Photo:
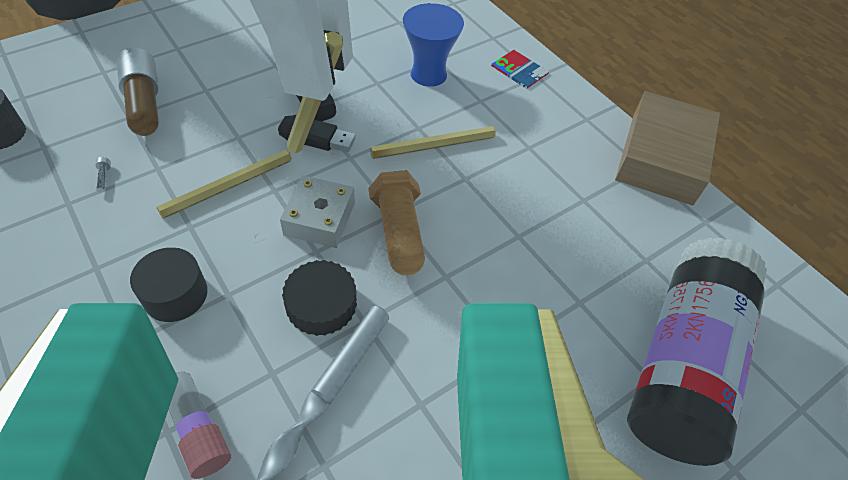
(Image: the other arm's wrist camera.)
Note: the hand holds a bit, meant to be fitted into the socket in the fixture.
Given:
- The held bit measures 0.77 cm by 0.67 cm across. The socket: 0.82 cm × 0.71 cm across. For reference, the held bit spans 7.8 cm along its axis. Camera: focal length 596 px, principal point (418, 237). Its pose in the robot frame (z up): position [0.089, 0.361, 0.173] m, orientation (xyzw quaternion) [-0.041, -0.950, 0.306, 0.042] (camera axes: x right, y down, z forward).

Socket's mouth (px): (321, 203)
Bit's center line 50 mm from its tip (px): (317, 84)
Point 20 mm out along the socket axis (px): (318, 178)
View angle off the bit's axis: 33 degrees
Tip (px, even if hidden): (294, 147)
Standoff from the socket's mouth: 38.6 mm
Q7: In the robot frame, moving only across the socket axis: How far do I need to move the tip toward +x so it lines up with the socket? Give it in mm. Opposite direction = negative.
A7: -9.8
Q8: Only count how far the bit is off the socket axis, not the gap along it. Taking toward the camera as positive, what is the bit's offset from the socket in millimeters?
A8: -4.9 mm
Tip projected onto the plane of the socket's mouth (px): (302, 198)
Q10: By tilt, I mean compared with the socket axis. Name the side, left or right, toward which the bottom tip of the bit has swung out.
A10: left
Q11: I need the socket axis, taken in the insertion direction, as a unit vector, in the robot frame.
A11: [0.00, 0.00, -1.00]
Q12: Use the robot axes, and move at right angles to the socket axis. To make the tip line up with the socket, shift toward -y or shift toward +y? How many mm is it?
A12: +y, 3.9 mm
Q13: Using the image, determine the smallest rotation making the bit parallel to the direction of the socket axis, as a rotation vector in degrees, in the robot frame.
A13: [13, 17, 0]
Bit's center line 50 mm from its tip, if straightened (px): (280, 61)
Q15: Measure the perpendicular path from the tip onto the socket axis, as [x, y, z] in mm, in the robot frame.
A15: [-9.8, 3.9, 0.0]
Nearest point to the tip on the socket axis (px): (314, 152)
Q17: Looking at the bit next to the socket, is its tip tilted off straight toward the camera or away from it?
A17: Its tip is tilted off away from the camera.
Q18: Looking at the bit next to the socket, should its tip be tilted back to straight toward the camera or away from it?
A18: Its tip should be tilted back toward the camera.
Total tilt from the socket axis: 21 degrees
